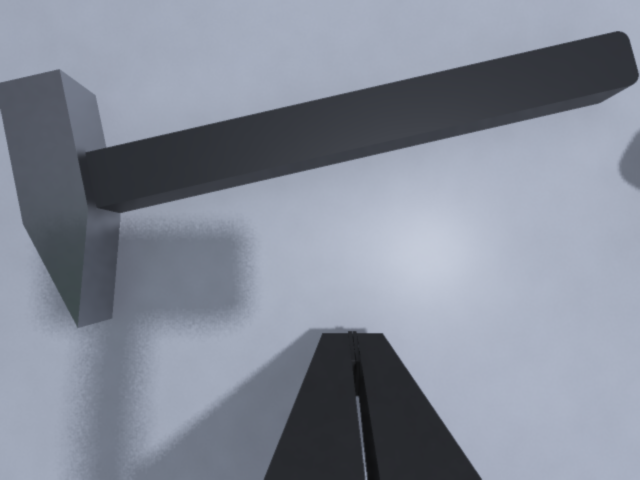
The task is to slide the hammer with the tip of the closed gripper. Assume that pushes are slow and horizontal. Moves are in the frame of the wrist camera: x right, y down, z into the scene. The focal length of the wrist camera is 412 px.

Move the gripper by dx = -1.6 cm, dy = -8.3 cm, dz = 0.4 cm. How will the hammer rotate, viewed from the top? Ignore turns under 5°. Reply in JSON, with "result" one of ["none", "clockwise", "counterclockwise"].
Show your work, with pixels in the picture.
The push goes from [351, 347] to [303, 98].
In the picture, it goes mostly up.
The center of mass is at [106, 174].
The push's line passes right of the center of mass.
Pushing up, right of the center of mass, turns it counterclockwise.
Answer: {"result": "counterclockwise"}

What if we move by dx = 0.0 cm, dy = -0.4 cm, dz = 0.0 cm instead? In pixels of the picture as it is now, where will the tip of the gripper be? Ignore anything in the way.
[351, 336]

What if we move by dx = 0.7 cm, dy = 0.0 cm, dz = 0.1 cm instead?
[371, 346]

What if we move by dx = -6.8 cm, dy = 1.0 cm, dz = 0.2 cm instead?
[148, 375]

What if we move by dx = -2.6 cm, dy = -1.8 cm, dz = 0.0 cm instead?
[272, 293]

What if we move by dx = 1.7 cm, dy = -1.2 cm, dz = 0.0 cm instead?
[402, 312]

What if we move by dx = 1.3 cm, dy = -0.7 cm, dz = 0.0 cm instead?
[389, 324]
